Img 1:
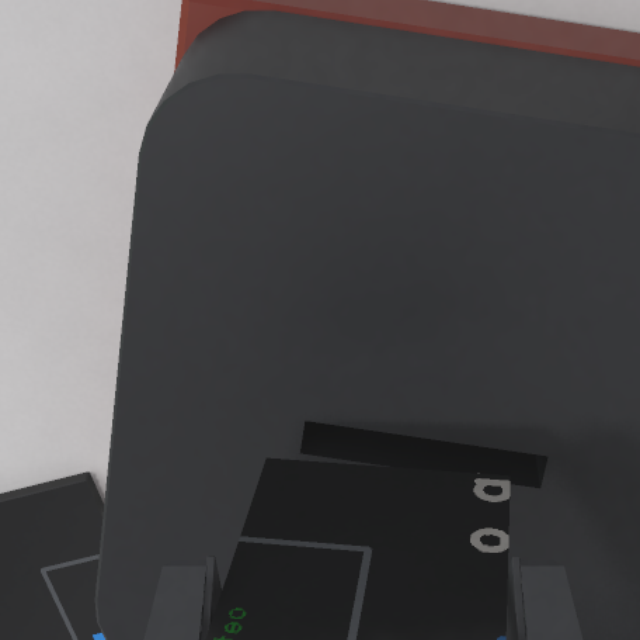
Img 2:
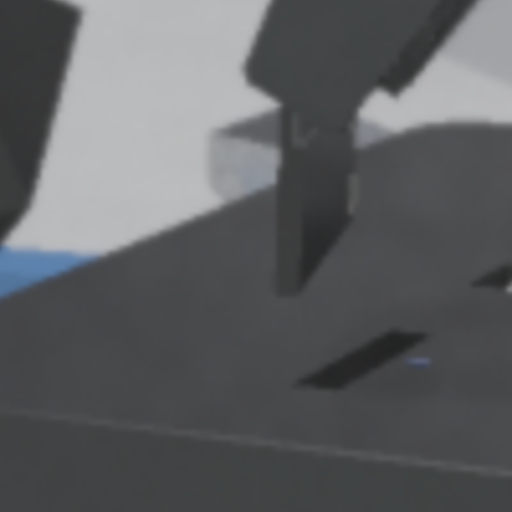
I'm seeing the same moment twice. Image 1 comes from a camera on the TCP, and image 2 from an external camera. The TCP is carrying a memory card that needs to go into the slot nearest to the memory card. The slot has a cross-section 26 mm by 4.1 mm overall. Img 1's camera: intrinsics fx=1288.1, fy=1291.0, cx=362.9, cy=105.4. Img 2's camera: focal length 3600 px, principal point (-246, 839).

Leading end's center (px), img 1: (387, 474)
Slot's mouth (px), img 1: (423, 454)
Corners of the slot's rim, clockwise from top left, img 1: (305, 420), (548, 456), (540, 488), (299, 453)
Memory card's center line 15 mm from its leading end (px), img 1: (369, 576)
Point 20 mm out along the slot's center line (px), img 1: (427, 585)
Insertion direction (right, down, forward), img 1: [0.03, -0.34, 0.94]
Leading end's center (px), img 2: (315, 255)
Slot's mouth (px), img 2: (365, 359)
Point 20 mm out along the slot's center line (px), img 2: (381, 127)
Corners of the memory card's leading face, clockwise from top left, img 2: (330, 218), (354, 220), (299, 295), (274, 293)
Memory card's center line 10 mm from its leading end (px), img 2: (319, 140)
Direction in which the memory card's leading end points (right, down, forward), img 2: [0.04, 0.91, 0.42]
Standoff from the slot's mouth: 9.4 mm
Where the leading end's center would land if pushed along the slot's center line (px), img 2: (308, 364)
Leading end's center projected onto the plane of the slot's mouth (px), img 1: (388, 420)
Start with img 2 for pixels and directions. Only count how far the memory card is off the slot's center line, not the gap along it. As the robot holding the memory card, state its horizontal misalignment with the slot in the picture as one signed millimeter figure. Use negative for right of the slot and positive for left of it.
+4.8 mm
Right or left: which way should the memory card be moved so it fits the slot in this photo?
right
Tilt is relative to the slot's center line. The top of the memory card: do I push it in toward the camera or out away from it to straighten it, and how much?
Out away from the camera, 5 degrees
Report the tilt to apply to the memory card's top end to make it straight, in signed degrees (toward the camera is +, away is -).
-5°
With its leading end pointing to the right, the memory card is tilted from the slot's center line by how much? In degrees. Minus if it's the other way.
2
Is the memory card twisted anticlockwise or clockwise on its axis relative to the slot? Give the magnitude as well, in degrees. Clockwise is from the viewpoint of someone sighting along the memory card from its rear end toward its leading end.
9 degrees anticlockwise
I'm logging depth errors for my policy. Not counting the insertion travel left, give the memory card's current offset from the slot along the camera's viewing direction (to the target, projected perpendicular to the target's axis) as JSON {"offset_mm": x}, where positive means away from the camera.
{"offset_mm": -3.0}
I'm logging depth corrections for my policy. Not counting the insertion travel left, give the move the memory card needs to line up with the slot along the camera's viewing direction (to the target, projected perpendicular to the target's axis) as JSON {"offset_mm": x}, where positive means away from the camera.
{"offset_mm": 3.0}
